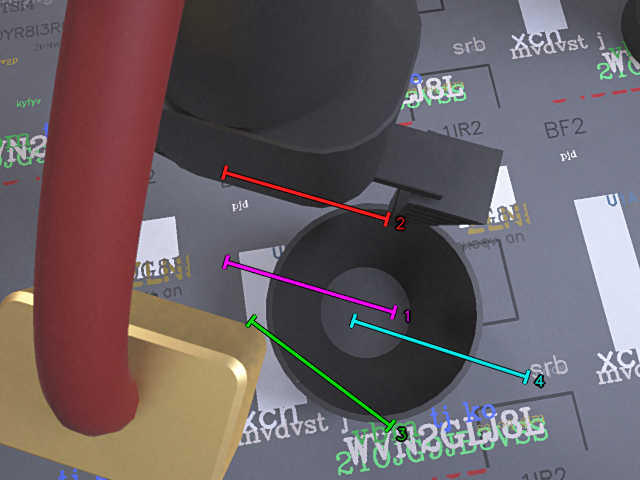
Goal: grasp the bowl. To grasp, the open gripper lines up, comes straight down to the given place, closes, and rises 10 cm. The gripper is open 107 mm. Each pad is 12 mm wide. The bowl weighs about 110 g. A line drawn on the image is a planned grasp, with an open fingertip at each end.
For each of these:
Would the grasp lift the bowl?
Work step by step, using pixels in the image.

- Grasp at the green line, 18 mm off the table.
Open fingertips: [251, 321] and [390, 425]
Way in: clear.
The fingers overlap it by 36 mm from their tips.
They meet a corner or a slope.
That's too steep for friction to hold.
Answer: No
